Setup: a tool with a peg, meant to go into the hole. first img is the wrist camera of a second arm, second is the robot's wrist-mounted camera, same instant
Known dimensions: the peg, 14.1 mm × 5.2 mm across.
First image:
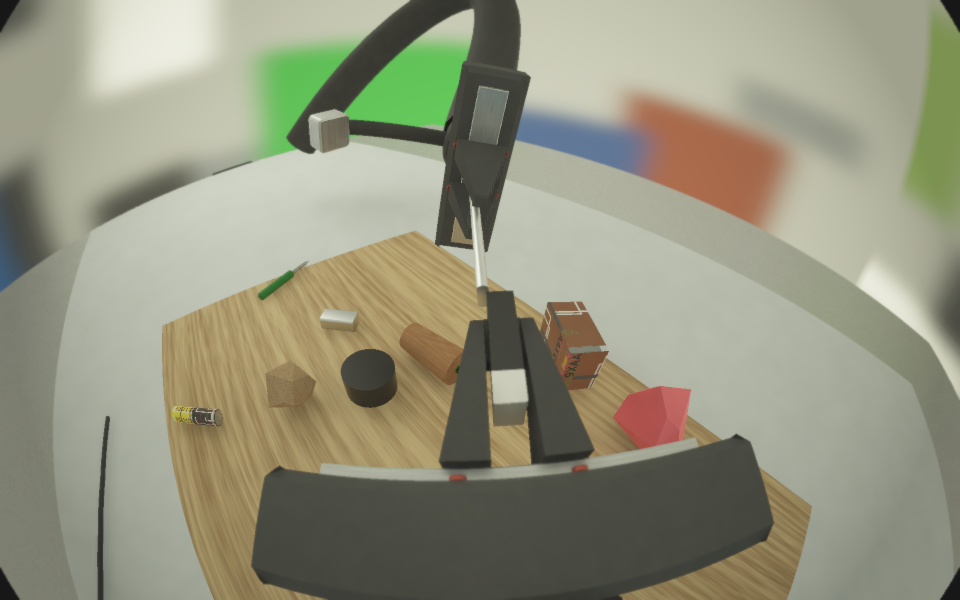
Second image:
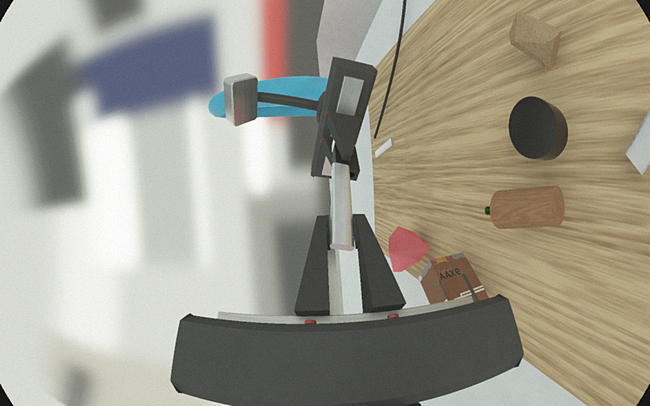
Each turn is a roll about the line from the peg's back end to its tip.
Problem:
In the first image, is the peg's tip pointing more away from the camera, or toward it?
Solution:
Toward
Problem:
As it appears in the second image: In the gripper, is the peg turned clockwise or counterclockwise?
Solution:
Clockwise
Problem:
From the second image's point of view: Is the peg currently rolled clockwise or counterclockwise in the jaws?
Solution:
Clockwise
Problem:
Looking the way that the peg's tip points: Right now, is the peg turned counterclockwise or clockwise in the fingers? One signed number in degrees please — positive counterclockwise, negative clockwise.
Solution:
-14
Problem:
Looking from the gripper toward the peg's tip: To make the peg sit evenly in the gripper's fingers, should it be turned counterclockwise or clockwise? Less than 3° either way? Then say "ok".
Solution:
Counterclockwise
